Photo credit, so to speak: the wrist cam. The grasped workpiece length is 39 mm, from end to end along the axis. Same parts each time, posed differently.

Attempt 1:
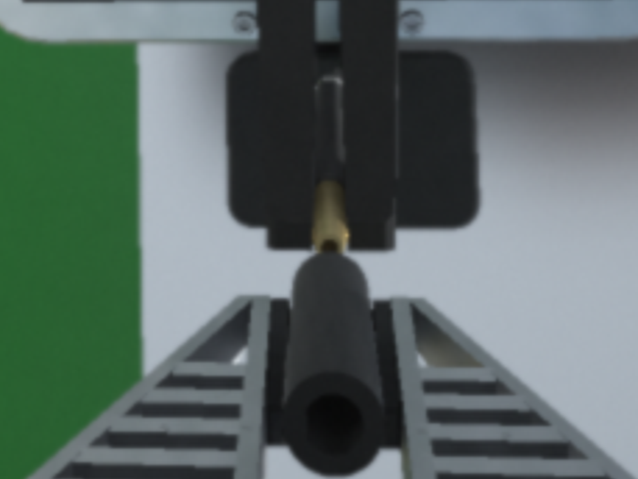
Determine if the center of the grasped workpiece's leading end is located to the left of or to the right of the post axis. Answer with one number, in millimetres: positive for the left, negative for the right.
0

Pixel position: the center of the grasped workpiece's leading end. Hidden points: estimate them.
[330, 289]

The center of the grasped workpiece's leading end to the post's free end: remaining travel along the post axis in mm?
15 mm

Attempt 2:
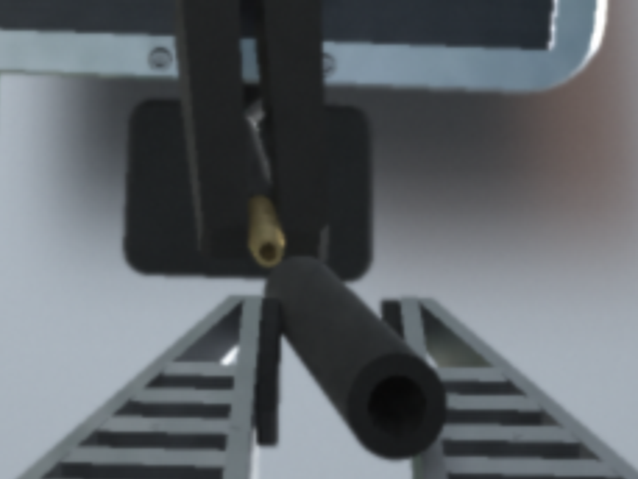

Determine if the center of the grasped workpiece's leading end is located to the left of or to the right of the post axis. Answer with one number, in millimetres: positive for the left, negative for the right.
-3

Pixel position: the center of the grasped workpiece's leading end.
[300, 294]

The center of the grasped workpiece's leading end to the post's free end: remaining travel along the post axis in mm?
Can't tell exactly from nearly end-on: about 5 to 24 mm. A side view would settle it.

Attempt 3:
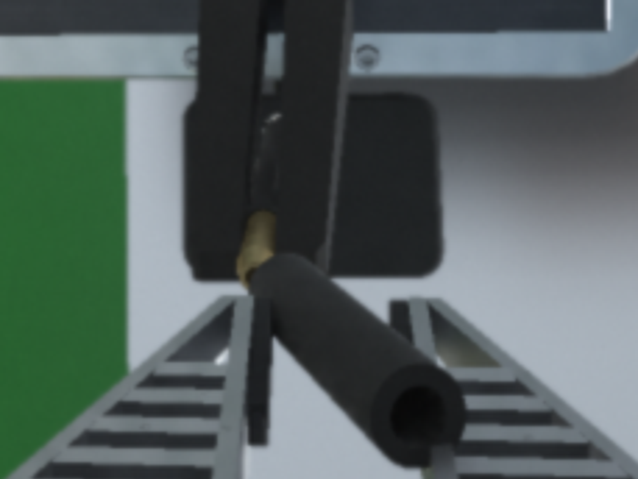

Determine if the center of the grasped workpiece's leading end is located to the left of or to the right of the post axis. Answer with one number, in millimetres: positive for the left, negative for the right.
-4

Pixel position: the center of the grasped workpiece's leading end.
[284, 291]

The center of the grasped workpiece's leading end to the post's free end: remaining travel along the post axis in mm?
6 mm

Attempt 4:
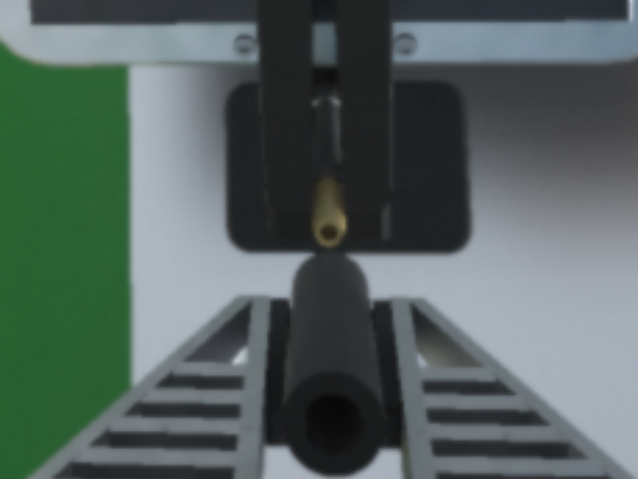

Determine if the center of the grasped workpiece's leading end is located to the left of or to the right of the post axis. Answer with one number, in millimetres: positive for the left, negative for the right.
0

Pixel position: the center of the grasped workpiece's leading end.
[330, 289]

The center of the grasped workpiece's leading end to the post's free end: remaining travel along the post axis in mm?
Can't tell exactly from nearly end-on: about 13 to 33 mm. A side view would settle it.

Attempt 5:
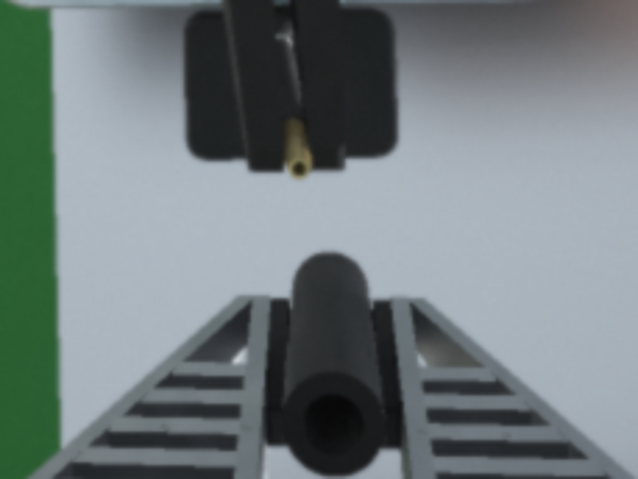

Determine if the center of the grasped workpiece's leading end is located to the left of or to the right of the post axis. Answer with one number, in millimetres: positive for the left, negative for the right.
-1

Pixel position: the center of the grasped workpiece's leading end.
[330, 289]

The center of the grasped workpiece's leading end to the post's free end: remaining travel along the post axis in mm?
69 mm

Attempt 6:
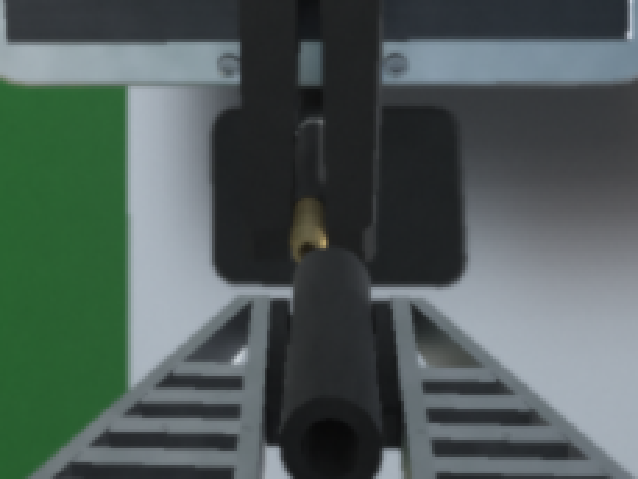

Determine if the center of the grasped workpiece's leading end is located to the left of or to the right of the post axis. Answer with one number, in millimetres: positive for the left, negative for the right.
-3

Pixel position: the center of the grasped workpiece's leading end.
[331, 283]

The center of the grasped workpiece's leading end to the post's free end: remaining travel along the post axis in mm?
Can't tell exactly from nearly end-on: about 3 to 21 mm. A side view would settle it.

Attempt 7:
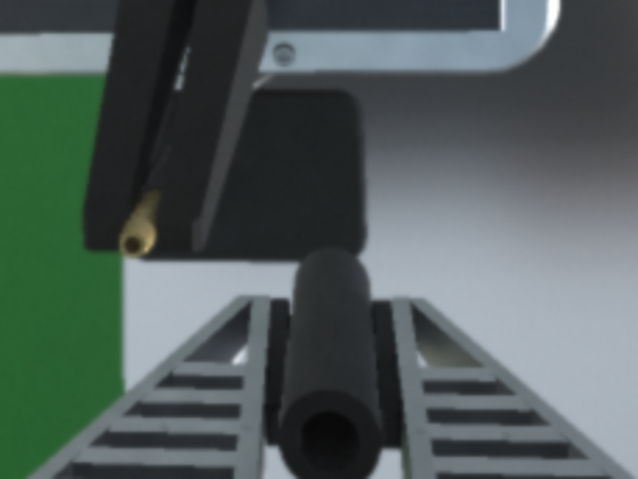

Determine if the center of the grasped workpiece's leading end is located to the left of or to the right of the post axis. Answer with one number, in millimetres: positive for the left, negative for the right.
-26

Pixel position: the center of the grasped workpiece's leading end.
[332, 285]

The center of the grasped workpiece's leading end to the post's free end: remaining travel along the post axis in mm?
25 mm
